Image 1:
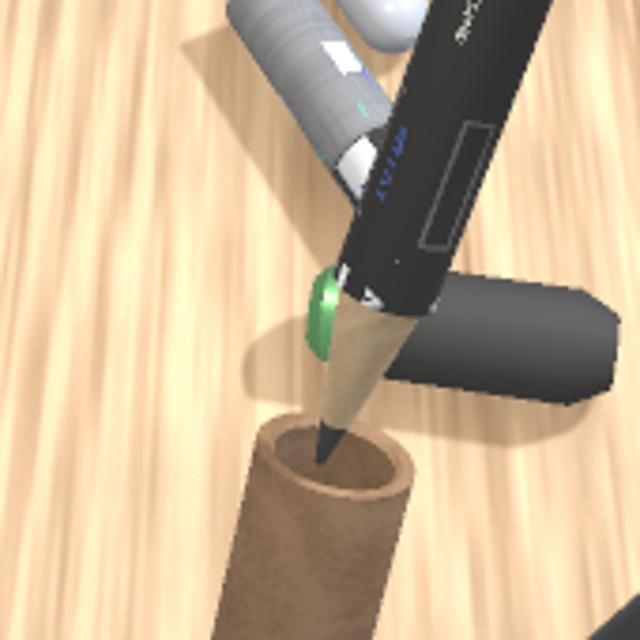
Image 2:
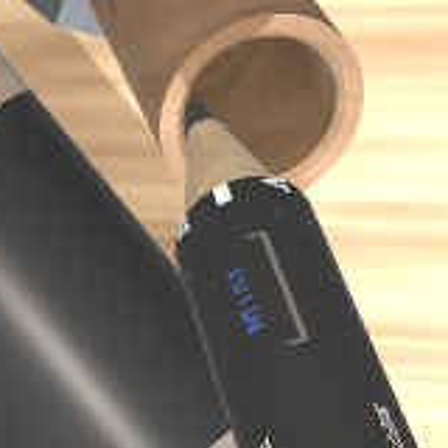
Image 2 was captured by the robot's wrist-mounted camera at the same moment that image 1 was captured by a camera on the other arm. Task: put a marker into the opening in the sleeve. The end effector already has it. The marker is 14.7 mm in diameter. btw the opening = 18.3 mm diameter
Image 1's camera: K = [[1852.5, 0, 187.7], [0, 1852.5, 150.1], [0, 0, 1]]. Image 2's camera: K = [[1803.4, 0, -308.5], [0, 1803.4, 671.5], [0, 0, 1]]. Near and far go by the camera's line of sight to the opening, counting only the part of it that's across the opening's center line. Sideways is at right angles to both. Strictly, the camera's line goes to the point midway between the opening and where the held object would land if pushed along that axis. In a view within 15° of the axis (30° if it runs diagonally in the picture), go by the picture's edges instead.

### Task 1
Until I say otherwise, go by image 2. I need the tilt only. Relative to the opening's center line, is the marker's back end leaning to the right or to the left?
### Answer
left
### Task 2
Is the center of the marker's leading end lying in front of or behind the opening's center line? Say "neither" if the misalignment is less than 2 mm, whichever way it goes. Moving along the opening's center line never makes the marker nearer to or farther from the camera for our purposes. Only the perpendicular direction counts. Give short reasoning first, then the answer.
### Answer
Image 2: leading end at (194, 106), opening at (261, 114)
Image 1: leading end at (319, 462), opening at (335, 453)
Let g be the gap along the axis, d the offset away from image 2's camera, and s the offset to the right in image 2
s ≈ -5.9 mm
In image 2 it looks -5.2 mm out along the axis: 0.46 g + 0.89 d + 0.02 s = -5.2
In image 1 it looks -1.8 mm out along the axis: 0.88 g + 0.3 d + 0.38 s = -1.8
Solving: g = 3.0 mm, d = -7.2 mm
Answer: in front
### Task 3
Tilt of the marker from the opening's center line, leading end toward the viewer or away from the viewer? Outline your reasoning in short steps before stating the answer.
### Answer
Leading end at (194, 106)
50 mm back along its center line: (288, 353)
If it were straight, that would be at (303, 305)
The difference has a component of 35.1 px away from the viewer
At about 8.56 px/mm, that's 35.1 / 8.56 = 4.1 mm
Its back end leans asin(4.1 / 50) = 5° that way, so its leading end points toward the viewer
Answer: toward
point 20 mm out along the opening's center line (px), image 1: (364, 334)
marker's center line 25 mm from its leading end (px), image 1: (375, 313)
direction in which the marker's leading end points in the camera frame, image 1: [-0.28, 0.89, 0.36]
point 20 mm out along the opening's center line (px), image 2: (304, 184)
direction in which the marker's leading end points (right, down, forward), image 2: [0.01, -0.71, 0.70]
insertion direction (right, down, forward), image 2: [0.00, -0.63, 0.78]
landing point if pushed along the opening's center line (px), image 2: (188, 96)
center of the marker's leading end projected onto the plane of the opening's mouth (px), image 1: (315, 479)
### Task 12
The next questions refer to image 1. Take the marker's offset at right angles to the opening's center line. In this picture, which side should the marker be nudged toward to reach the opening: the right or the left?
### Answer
It should be nudged toward the right.
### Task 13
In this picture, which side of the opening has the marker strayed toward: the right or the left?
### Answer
It has strayed toward the left.
